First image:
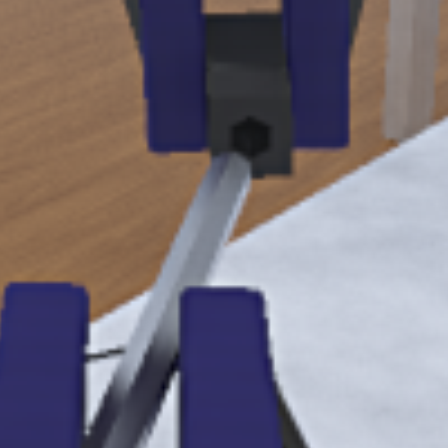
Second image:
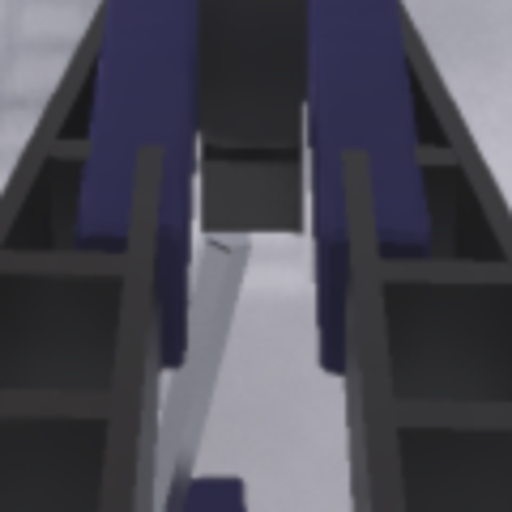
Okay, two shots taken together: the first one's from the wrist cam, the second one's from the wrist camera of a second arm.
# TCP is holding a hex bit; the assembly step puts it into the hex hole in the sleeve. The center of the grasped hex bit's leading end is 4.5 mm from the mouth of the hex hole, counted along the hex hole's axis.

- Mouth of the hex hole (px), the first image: (250,137)
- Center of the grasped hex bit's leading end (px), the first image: (231,170)
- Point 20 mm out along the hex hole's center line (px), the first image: (259,239)
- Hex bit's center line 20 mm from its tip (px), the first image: (186,275)
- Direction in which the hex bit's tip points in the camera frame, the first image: [0.27, -0.29, 0.92]
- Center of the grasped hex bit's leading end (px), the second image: (227,232)
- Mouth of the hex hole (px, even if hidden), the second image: (252,196)
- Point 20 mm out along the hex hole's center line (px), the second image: (252,400)
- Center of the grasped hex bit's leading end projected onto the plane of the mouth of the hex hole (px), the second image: (227,185)
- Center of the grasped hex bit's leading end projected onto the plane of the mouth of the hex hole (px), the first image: (230,149)
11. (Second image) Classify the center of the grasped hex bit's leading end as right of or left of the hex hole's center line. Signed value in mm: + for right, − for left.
-2.0
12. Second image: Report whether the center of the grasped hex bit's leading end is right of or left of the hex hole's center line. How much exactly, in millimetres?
Left, 2.0 mm
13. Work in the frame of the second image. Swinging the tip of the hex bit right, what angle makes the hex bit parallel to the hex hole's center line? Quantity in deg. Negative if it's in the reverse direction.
-13
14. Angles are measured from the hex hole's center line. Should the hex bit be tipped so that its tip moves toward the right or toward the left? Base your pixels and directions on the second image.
Its tip should move toward the left.
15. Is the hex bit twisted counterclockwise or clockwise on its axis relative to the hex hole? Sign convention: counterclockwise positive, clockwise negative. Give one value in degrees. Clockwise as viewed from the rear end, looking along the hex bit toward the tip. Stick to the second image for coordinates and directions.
-6
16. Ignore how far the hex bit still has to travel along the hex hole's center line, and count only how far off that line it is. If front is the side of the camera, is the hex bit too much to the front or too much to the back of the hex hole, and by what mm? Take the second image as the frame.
Too much to the back, 1.3 mm.
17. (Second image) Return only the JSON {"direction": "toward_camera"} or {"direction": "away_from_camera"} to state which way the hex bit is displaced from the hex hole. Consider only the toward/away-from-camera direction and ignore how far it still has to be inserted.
{"direction": "away_from_camera"}
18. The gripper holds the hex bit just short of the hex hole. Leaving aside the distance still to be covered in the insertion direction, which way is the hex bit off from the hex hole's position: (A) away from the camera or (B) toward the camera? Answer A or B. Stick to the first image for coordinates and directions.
A
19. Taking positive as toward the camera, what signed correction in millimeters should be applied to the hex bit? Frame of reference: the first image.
+1.2 mm
